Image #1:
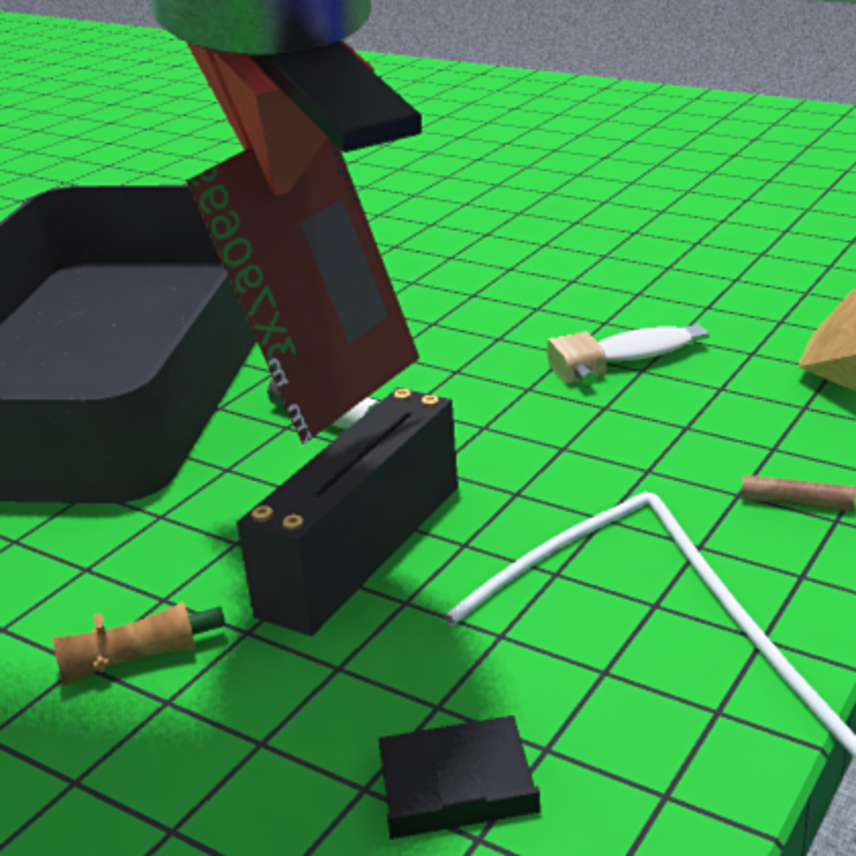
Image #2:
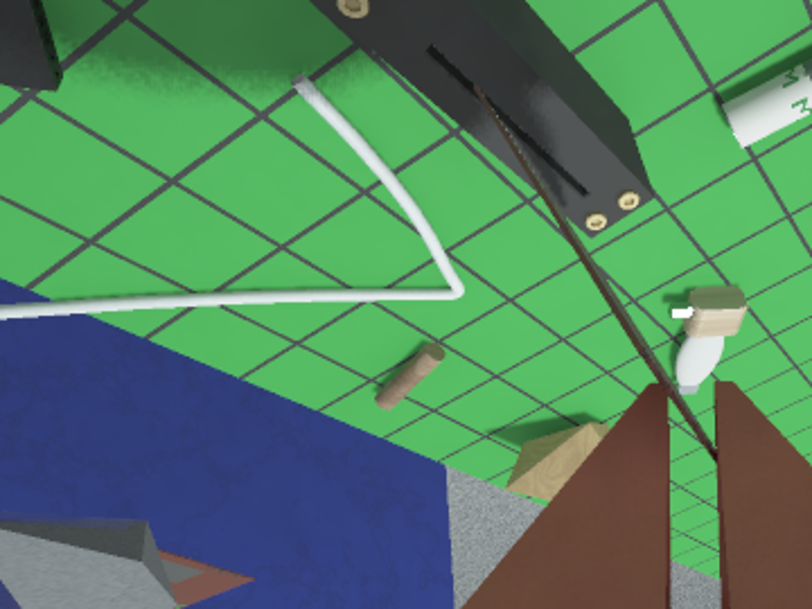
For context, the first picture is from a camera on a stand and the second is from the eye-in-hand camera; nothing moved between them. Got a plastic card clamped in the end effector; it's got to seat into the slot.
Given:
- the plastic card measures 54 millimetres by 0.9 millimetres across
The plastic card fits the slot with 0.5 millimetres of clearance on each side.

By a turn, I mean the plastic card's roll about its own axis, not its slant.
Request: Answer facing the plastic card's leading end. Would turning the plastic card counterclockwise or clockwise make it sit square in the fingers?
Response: counterclockwise
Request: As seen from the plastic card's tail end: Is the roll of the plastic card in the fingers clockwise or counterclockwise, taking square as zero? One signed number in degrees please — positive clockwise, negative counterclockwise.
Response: -22
